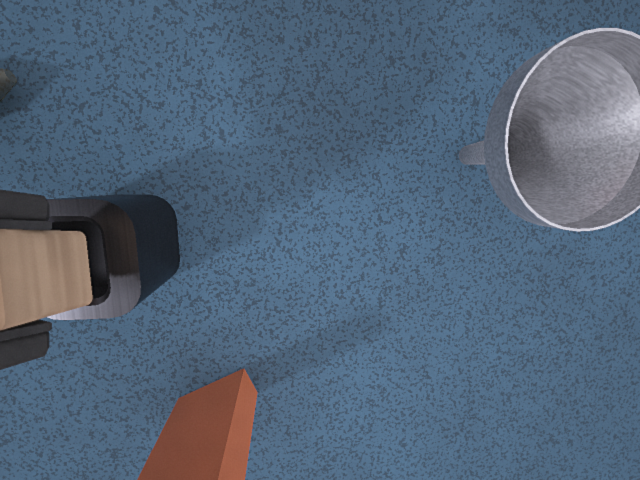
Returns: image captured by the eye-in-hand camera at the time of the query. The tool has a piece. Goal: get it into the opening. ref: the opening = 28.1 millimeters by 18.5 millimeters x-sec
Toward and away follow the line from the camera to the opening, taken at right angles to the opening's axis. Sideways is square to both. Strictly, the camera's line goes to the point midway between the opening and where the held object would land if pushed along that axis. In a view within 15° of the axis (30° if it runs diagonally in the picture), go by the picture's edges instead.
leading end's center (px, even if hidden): (68, 269)
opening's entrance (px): (72, 262)
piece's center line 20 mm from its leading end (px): (4, 277)
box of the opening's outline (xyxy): [40, 221, 104, 301]
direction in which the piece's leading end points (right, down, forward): [-0.01, 0.00, 1.00]
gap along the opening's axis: 10.0 mm

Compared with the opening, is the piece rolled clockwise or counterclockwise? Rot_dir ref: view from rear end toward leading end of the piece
counterclockwise

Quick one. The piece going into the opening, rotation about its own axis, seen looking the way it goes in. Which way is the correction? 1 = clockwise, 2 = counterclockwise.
1

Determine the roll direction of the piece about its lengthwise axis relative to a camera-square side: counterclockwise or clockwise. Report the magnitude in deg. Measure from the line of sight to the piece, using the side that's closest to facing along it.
clockwise, 1 deg

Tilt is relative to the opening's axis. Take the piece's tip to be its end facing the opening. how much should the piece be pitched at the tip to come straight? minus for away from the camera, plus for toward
-2°

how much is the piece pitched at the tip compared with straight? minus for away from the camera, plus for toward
+2°

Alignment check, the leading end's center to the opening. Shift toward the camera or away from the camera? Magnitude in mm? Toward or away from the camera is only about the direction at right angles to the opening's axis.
away, 4.7 mm
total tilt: 12 deg
